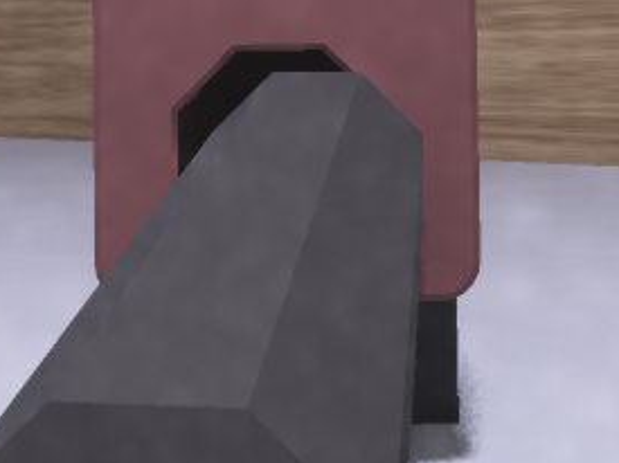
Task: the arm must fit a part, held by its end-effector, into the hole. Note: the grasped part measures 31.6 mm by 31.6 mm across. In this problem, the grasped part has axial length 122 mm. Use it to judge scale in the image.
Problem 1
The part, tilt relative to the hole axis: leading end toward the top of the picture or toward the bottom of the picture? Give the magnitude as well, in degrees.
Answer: Up, 8 deg

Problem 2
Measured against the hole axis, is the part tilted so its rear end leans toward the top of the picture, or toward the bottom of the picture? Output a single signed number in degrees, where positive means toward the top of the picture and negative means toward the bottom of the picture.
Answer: -8

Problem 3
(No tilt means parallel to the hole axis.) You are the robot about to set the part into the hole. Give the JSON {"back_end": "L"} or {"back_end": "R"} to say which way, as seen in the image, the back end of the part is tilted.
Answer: {"back_end": "L"}

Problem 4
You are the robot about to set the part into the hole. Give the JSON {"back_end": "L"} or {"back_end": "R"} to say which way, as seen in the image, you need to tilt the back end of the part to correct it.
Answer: {"back_end": "R"}

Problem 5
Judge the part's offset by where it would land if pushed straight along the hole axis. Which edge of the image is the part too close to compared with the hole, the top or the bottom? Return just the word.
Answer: bottom
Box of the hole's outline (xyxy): [177, 50, 384, 257]
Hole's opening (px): [280, 153]

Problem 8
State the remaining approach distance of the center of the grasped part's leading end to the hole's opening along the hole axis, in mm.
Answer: Can't tell exactly from nearly end-on: probably 0 to 23 mm. A look from the side would help.
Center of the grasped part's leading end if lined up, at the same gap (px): [279, 158]
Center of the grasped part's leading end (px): [317, 175]
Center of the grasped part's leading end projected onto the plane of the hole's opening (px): [316, 170]
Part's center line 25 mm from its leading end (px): [300, 222]
